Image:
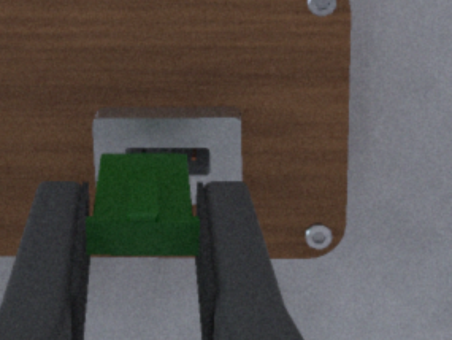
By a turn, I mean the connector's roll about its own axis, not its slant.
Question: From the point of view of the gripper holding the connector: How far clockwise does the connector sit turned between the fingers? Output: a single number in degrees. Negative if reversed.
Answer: 0
